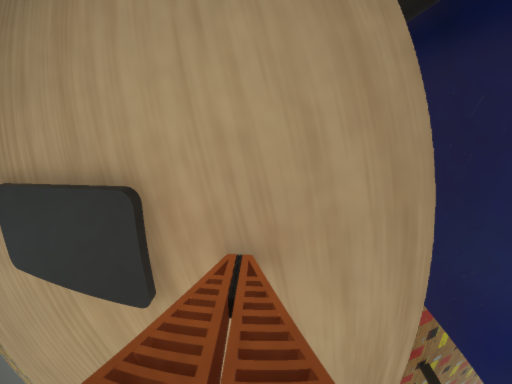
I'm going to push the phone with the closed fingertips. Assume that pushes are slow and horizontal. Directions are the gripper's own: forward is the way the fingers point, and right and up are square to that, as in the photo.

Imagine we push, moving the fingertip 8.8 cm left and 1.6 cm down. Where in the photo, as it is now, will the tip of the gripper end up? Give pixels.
[107, 271]

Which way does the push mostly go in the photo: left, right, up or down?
left

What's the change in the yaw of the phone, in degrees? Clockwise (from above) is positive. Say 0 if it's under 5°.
6
